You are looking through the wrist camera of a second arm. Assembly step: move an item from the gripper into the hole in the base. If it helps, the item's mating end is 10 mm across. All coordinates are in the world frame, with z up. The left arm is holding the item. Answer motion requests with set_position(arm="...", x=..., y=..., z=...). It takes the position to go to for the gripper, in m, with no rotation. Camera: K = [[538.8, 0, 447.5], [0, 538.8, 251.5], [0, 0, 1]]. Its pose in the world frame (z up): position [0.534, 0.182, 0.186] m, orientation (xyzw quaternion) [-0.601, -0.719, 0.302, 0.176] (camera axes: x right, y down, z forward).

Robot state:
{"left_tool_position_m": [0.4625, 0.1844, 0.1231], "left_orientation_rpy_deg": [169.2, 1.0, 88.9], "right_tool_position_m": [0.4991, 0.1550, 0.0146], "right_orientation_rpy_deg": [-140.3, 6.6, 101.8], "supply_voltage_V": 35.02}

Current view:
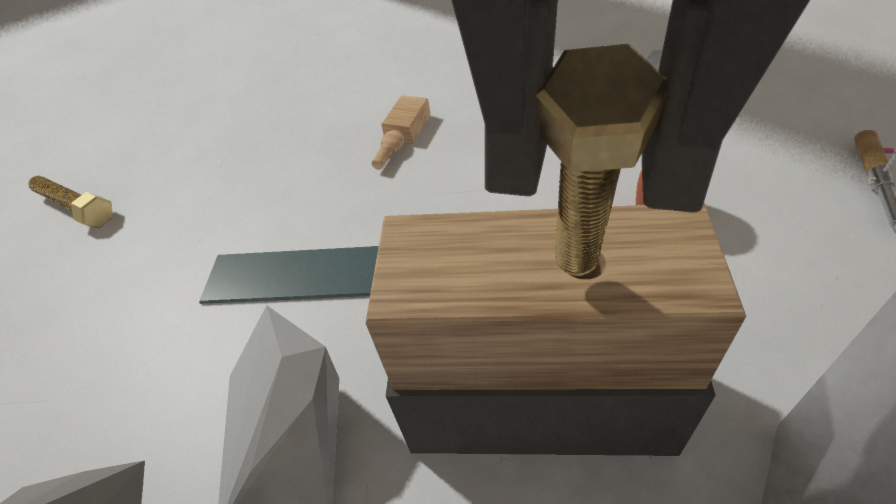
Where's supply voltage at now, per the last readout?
35.02 V
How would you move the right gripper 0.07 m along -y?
set_position(arm="right", x=0.4991, y=0.0850, z=0.0146)
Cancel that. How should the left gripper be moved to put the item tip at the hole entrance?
set_position(arm="left", x=0.4572, y=0.1863, z=0.1149)
